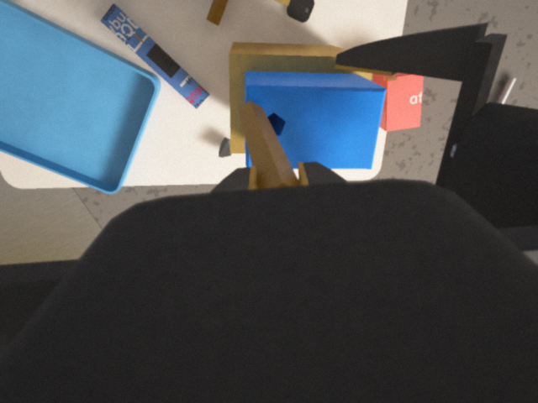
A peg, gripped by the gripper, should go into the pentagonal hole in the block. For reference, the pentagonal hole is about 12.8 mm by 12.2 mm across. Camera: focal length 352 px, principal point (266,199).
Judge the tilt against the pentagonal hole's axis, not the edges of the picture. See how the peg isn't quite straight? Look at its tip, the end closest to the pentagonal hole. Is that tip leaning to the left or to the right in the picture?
Left

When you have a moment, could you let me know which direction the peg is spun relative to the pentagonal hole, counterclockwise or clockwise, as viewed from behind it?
Counterclockwise

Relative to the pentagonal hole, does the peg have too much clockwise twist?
No.

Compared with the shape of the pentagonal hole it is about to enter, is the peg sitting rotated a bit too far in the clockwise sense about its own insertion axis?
No

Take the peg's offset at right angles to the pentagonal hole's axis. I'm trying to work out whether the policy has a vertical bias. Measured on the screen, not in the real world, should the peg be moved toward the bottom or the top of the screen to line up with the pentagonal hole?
Bottom

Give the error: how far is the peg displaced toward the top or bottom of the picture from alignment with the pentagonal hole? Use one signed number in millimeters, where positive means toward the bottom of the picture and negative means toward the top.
-7.1 mm

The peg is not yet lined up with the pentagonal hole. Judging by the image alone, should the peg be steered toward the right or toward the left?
Toward the right
